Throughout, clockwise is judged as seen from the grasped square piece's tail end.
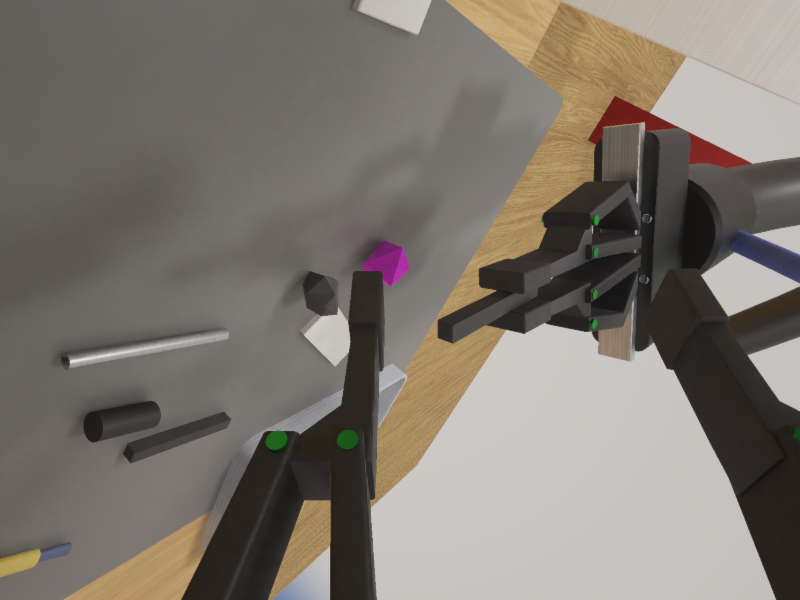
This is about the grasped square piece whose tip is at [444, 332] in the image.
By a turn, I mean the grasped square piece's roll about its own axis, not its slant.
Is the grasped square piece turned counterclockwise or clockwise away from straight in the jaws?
Counterclockwise
